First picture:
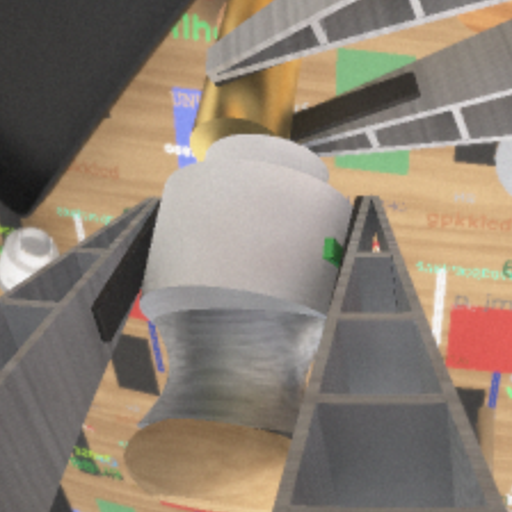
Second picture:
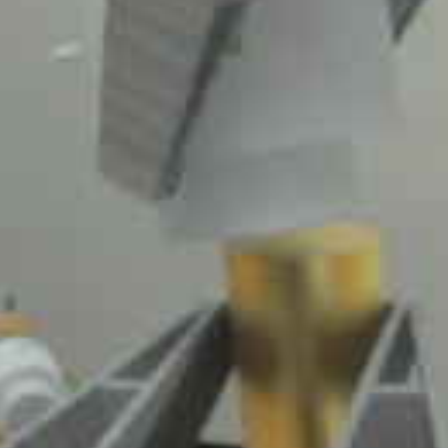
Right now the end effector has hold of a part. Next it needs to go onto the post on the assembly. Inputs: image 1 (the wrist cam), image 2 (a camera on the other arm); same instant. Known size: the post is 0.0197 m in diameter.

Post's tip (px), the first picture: [237, 150]
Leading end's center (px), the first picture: [267, 167]
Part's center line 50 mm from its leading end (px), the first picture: [229, 420]
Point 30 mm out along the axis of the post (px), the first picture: [213, 282]
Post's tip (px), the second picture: [299, 239]
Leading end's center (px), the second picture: [263, 224]
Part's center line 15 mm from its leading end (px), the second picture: [243, 98]
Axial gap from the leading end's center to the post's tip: 3.3 mm
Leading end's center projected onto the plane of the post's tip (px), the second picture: [266, 251]
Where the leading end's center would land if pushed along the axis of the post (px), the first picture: [269, 154]
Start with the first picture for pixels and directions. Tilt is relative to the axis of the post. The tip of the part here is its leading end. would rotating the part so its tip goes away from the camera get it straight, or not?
yes
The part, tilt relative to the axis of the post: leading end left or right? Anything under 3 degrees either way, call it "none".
none
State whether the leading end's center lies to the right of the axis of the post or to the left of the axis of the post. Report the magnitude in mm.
Right, 6.3 mm
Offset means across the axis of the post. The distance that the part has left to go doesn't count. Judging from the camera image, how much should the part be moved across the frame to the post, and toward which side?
6.3 mm toward the left
